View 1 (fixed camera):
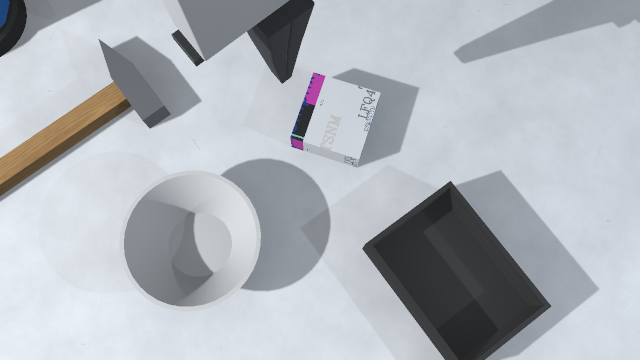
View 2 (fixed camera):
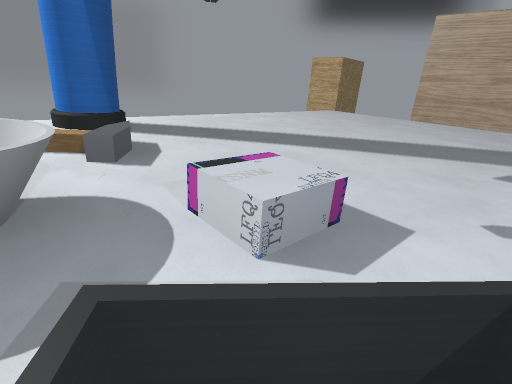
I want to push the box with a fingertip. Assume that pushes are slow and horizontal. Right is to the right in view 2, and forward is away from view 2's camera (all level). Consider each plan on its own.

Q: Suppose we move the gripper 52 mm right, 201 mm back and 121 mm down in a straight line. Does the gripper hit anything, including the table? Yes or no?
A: Yes

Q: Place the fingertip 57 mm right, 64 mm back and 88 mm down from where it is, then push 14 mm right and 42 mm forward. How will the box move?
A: It slides, and turns counterclockwise by about 20° (seen from above).

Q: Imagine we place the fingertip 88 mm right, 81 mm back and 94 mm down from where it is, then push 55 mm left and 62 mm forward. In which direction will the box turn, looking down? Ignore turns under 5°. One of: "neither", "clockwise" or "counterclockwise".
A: neither

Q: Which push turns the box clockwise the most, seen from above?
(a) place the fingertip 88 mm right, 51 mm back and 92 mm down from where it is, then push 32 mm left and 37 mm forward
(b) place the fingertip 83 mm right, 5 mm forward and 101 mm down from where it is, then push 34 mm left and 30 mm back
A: (b)

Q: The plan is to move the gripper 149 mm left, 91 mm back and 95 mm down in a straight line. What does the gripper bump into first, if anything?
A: The bowl

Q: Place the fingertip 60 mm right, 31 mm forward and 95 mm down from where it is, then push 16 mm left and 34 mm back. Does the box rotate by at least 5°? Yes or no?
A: No

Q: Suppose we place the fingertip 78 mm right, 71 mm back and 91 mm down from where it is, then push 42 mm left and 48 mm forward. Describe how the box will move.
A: It slides along with almost no turn.

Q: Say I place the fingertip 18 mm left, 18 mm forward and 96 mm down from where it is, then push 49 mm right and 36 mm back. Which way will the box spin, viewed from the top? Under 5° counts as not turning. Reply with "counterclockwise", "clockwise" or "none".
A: none

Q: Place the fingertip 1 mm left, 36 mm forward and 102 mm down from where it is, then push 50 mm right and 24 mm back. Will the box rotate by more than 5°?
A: Yes

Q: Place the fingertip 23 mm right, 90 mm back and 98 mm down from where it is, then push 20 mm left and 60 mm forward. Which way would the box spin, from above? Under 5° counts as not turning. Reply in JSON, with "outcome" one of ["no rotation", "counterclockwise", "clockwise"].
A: {"outcome": "clockwise"}
